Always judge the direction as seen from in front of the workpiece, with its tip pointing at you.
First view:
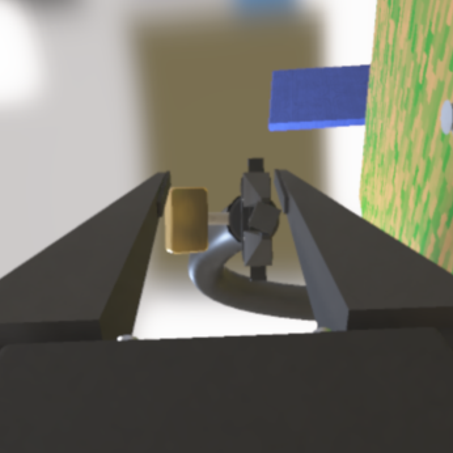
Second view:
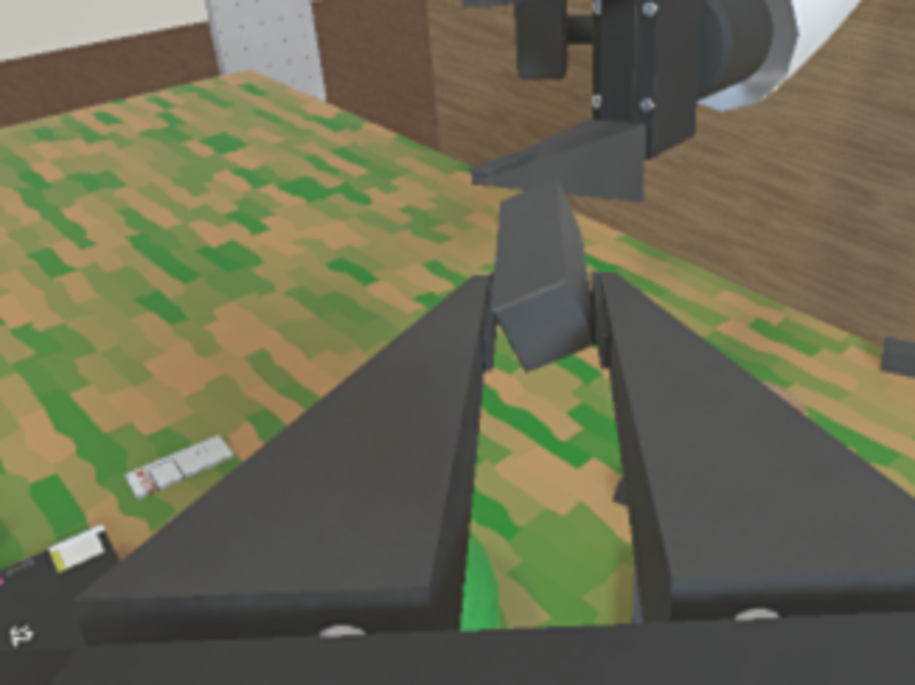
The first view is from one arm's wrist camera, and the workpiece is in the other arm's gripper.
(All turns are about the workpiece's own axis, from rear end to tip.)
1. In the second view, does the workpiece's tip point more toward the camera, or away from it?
Away
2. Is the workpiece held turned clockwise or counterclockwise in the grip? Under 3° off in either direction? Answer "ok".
Clockwise
